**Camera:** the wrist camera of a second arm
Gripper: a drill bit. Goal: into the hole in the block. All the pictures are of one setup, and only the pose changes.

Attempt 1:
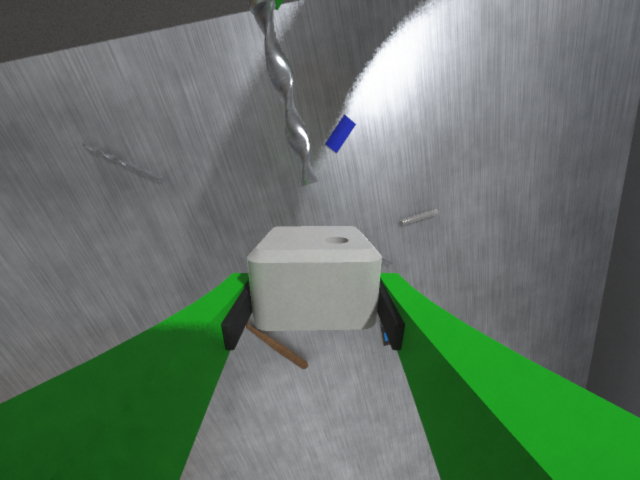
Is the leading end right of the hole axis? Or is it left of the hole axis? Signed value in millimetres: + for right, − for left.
-8

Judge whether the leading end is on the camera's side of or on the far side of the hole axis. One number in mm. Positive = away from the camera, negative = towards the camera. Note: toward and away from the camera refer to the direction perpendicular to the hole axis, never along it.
9

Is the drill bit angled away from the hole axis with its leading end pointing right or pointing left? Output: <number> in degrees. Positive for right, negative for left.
15

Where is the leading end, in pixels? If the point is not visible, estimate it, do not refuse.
[310, 183]

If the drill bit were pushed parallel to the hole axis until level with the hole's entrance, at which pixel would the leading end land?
[311, 232]

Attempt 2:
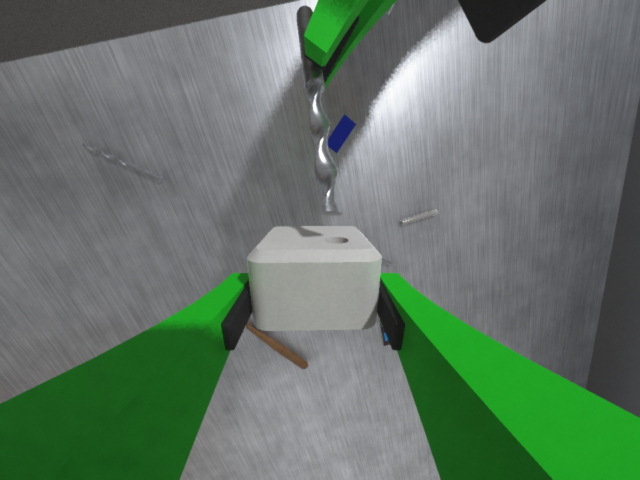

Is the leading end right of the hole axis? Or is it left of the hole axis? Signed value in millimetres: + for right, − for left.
-1

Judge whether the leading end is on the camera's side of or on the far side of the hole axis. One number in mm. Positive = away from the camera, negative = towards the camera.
-2

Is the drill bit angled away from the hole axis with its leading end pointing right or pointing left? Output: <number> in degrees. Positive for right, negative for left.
8

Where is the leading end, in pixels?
[332, 213]

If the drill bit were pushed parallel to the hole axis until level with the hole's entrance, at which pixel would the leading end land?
[331, 242]

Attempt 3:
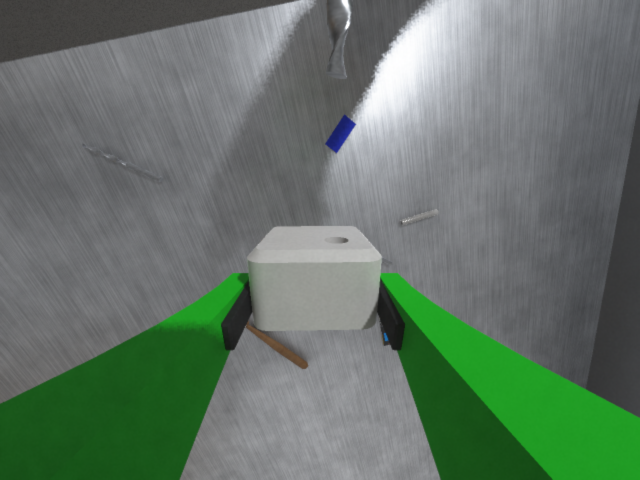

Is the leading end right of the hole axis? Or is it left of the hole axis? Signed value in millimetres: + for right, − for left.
-1

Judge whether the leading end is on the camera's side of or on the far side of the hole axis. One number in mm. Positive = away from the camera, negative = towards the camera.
6

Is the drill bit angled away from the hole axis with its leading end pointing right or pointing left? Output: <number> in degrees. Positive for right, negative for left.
-2

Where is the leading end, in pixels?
[336, 75]

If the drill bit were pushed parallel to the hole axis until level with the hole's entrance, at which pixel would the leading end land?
[333, 234]

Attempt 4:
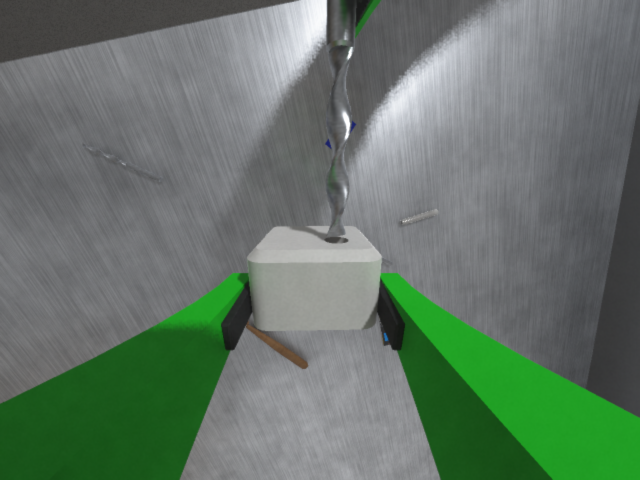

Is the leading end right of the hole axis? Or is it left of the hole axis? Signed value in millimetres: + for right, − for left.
0

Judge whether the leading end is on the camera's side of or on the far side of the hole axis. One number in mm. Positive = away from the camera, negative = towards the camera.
0

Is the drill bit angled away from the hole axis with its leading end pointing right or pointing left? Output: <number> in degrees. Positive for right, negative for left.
0

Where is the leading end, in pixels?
[336, 234]

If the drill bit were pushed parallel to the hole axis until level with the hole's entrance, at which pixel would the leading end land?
[336, 240]

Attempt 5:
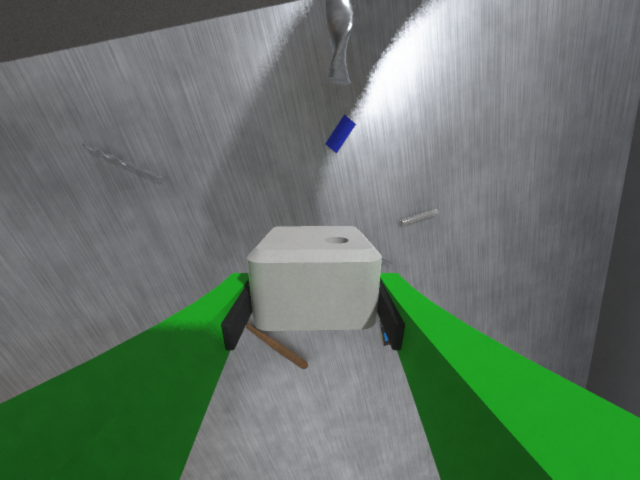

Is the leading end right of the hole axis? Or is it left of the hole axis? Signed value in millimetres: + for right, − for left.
0

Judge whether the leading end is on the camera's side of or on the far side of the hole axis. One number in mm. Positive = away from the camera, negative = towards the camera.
0

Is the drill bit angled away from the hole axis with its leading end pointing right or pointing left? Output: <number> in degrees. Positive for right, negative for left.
0

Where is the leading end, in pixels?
[339, 81]

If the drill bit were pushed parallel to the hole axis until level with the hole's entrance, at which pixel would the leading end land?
[335, 240]

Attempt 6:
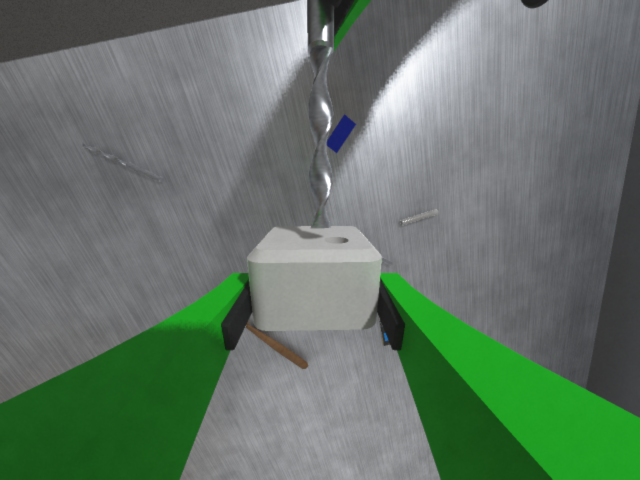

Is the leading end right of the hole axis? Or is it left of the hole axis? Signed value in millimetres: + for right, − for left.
-4

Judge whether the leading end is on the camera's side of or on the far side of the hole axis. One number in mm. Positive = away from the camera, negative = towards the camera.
0

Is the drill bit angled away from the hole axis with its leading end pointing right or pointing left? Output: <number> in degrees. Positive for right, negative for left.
0

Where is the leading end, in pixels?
[320, 227]

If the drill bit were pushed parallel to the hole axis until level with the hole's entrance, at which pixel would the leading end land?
[320, 240]

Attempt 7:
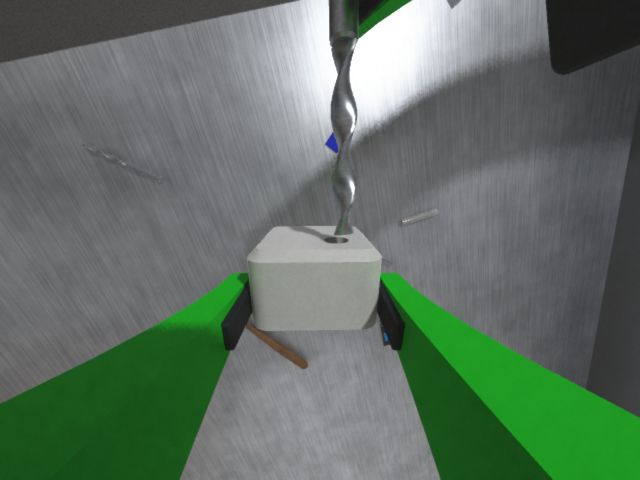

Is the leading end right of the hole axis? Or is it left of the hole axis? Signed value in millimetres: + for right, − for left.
2

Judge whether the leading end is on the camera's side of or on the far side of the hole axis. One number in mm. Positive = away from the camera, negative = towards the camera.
-3

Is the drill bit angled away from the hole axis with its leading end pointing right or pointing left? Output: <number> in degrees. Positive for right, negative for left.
2

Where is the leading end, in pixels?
[344, 233]

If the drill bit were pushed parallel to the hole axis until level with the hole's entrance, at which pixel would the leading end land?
[343, 243]

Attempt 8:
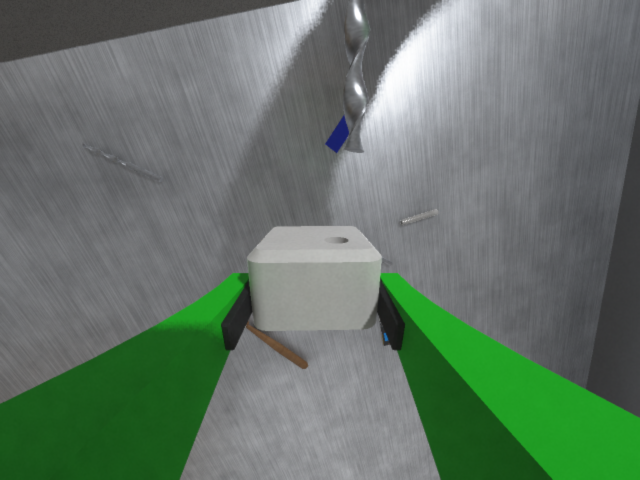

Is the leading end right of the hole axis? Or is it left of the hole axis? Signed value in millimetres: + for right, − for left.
4

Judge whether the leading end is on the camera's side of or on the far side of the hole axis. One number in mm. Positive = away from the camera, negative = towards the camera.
1

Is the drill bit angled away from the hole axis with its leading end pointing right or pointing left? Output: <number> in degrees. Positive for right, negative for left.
1

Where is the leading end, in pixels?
[354, 150]

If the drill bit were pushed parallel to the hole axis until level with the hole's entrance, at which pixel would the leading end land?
[350, 239]
